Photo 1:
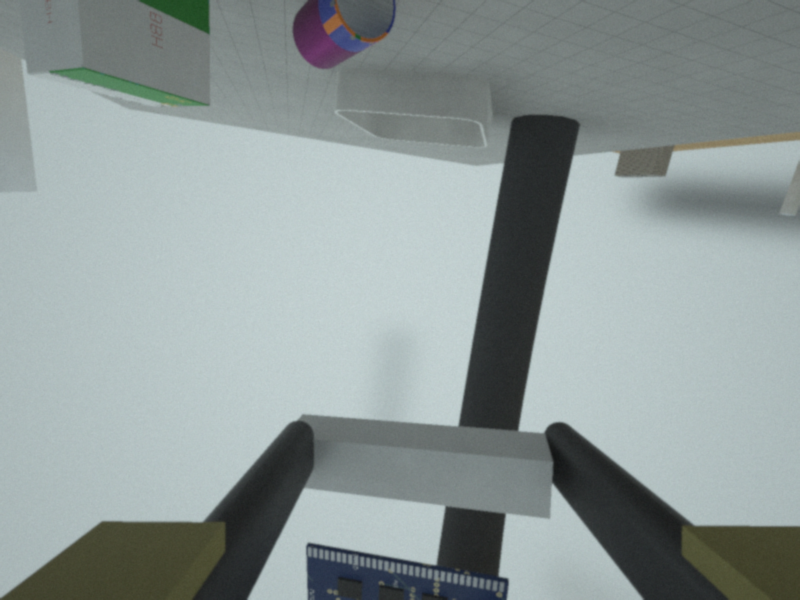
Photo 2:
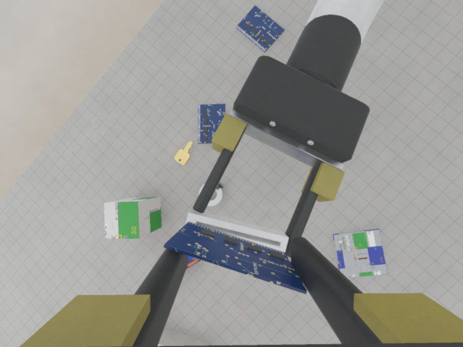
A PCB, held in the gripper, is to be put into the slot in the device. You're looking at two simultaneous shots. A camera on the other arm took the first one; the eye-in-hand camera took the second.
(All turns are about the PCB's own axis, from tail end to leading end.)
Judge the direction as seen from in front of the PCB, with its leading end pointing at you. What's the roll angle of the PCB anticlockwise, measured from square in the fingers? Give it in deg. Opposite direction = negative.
17
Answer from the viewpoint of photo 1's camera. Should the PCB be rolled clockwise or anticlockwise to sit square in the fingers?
clockwise
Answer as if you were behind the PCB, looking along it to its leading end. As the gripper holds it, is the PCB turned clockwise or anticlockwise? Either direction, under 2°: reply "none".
clockwise
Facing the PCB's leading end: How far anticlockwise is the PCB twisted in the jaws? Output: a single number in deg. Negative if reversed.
17
